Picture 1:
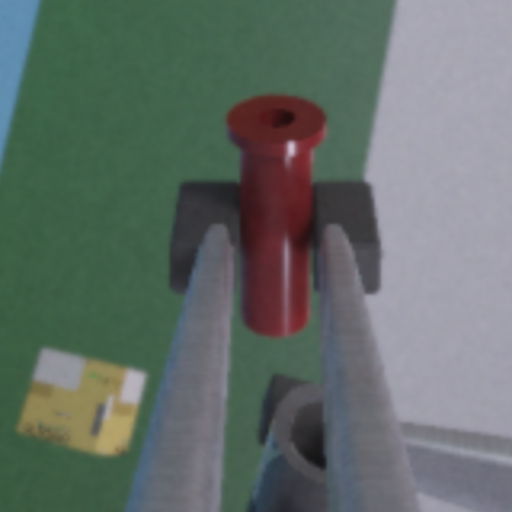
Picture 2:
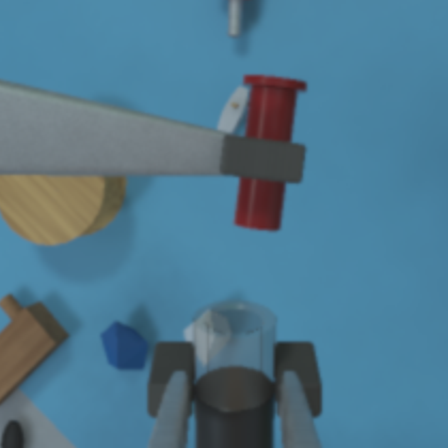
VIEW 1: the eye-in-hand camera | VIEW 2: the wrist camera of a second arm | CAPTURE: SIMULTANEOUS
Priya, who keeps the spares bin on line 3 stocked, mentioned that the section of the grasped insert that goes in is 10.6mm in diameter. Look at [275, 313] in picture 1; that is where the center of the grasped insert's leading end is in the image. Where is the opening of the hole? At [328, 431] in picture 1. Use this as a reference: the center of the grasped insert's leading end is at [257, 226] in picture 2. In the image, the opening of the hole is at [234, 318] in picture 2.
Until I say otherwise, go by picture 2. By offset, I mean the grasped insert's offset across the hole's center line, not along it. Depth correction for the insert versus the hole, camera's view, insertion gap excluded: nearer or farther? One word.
nearer
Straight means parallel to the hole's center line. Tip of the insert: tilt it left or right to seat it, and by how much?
Right by 7°
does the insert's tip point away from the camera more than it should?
no
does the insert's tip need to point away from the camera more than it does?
yes
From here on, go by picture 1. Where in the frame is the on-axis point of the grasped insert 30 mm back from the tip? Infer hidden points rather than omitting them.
[276, 137]
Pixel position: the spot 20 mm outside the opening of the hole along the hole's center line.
[358, 338]
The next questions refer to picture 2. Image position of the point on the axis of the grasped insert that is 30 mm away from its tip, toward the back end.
[273, 92]
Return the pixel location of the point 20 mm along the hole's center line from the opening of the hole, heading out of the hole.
[234, 228]
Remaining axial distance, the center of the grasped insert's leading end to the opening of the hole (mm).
16.0 mm
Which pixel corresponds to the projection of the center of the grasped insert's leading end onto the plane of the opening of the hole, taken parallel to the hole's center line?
[256, 293]
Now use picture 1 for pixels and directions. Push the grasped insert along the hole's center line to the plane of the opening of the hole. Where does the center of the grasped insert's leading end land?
[255, 386]
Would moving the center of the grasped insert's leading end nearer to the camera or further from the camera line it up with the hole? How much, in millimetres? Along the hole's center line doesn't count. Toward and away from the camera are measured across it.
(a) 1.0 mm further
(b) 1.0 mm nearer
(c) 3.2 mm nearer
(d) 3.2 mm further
c
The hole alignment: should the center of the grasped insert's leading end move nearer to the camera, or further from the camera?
nearer
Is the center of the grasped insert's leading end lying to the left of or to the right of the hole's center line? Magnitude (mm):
left, 12.8 mm
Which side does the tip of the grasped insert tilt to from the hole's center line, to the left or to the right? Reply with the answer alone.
right
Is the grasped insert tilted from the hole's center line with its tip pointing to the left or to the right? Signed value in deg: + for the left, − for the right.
-13
